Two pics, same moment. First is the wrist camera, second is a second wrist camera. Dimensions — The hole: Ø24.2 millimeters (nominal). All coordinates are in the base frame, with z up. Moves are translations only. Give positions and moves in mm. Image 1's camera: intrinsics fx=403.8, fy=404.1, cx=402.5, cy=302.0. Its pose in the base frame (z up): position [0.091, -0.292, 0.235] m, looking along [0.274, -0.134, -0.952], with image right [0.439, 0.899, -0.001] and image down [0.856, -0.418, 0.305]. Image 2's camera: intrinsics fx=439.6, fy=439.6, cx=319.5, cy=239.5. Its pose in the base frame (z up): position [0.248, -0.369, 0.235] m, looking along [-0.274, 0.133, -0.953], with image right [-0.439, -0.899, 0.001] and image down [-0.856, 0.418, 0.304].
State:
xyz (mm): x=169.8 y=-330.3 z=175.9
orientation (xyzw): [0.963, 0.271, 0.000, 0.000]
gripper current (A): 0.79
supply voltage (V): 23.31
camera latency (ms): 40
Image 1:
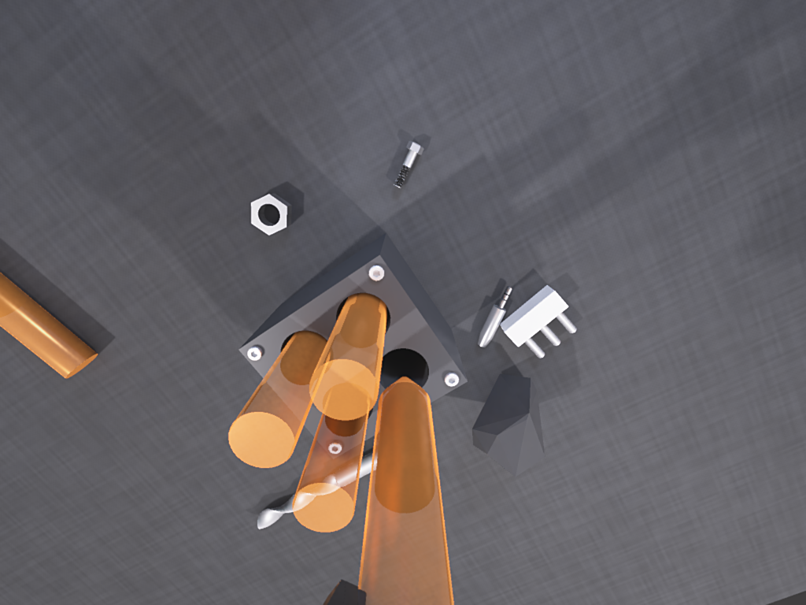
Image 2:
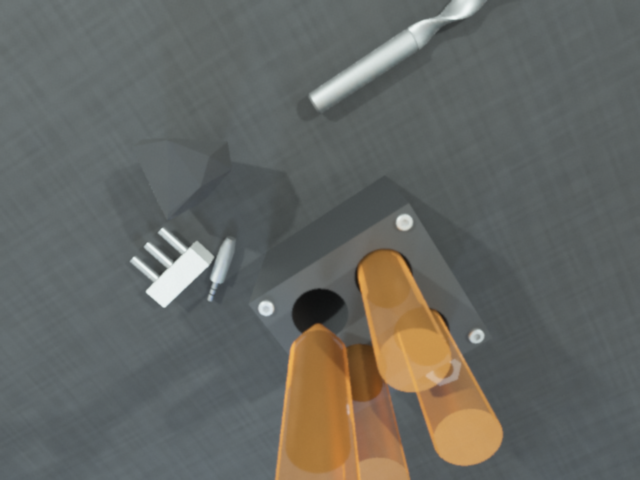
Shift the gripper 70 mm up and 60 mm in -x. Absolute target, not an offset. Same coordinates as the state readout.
x=109.8 y=-330.3 z=245.9
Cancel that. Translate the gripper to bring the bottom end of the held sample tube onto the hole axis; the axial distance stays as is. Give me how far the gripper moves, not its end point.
x=0.7 y=-1.0 z=0.0
